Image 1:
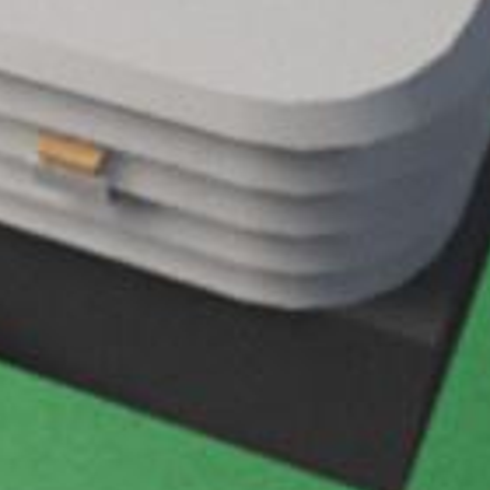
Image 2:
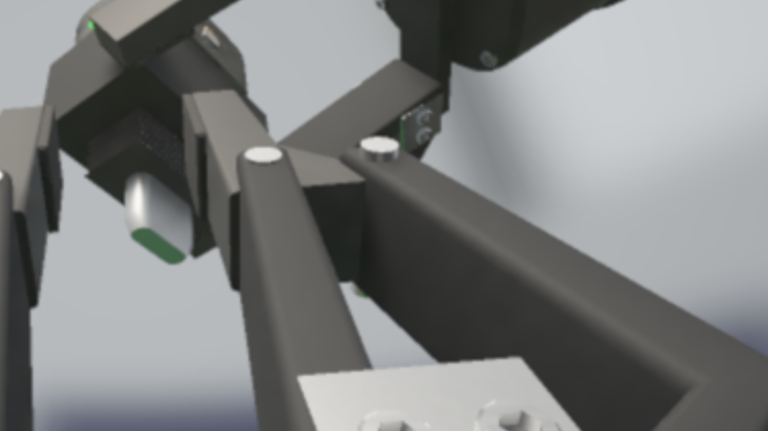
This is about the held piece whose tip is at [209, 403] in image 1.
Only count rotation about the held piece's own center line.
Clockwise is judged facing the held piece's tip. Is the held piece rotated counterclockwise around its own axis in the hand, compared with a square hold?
yes

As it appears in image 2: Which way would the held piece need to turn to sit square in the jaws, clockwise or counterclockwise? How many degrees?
27° clockwise

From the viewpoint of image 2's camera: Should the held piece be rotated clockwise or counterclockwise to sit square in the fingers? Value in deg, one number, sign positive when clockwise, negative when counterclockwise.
+27

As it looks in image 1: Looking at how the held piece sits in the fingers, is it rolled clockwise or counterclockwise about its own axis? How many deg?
27° clockwise

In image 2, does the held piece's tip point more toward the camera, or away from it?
toward
